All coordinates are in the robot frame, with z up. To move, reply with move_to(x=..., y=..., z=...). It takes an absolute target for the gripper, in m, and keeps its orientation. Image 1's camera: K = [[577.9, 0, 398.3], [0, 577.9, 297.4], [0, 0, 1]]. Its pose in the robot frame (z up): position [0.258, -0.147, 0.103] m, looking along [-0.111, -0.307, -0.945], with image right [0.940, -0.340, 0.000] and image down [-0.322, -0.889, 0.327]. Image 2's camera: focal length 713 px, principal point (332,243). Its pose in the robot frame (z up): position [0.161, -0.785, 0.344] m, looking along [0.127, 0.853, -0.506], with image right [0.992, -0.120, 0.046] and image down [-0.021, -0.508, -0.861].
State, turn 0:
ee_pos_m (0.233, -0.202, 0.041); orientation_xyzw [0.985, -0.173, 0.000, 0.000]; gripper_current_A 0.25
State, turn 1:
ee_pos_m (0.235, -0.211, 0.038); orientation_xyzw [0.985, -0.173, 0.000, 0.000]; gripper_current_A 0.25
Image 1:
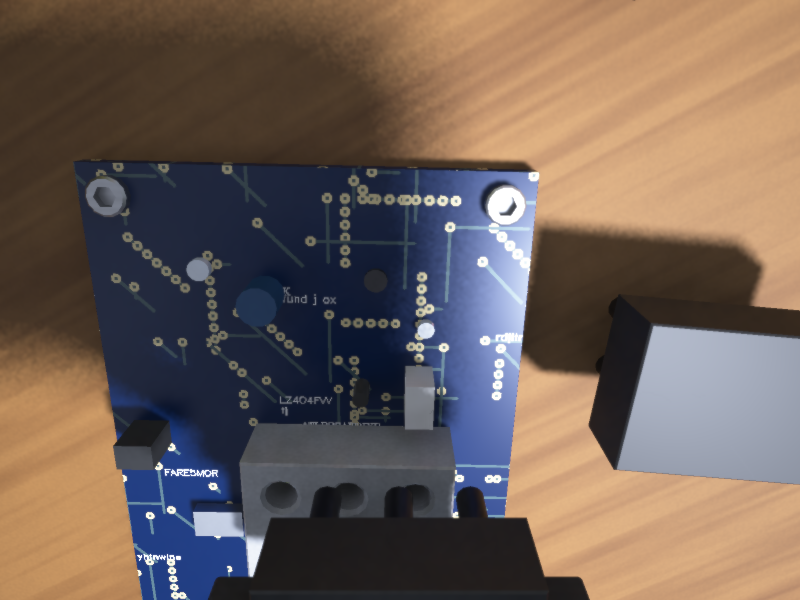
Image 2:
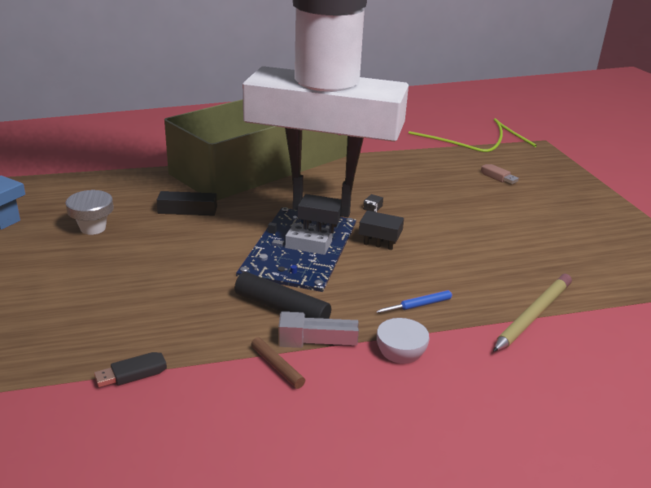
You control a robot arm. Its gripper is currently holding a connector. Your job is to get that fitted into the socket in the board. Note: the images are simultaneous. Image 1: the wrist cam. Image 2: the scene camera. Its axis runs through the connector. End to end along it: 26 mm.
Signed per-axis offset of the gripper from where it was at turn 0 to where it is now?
(0.002, -0.009, -0.003)
